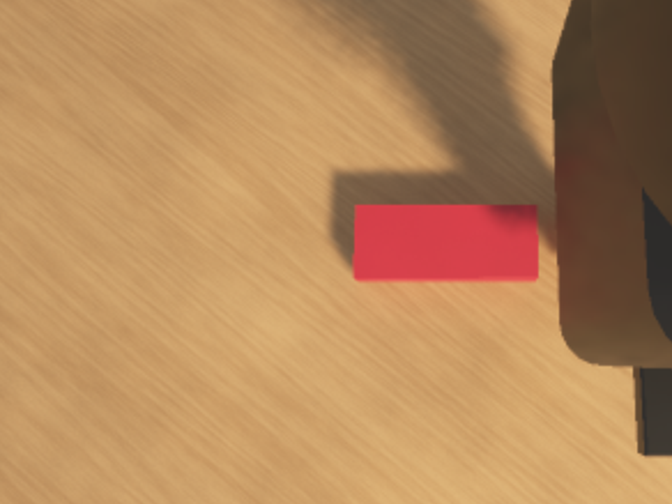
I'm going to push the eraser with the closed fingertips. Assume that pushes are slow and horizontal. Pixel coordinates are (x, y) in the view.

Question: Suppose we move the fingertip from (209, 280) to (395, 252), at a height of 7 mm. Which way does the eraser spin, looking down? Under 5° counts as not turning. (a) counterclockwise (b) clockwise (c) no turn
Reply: c
